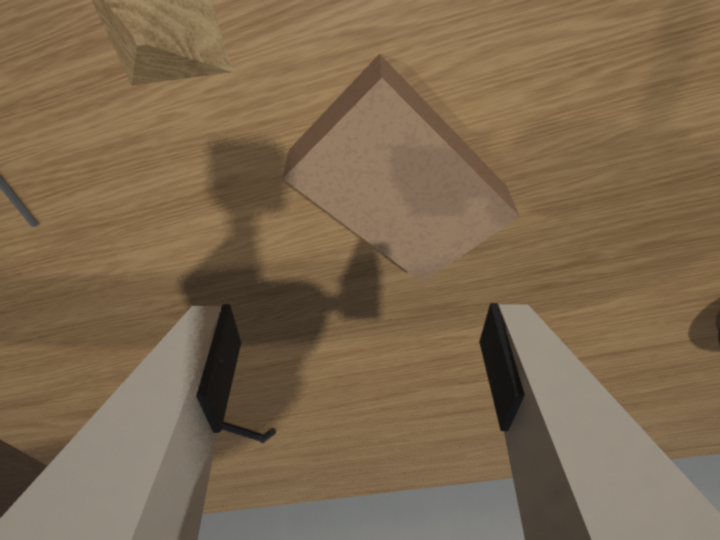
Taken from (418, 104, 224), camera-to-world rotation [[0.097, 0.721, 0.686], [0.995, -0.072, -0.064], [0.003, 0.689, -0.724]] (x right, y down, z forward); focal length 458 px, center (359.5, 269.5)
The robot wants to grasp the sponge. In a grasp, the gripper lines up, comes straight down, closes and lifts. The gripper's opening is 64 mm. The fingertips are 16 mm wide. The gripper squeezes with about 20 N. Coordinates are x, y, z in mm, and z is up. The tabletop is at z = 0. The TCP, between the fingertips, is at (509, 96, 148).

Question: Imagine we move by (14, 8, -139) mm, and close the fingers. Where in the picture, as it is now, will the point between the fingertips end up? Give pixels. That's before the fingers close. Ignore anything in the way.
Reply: (378, 124)

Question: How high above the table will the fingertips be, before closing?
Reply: 9 mm

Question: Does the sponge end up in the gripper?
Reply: No
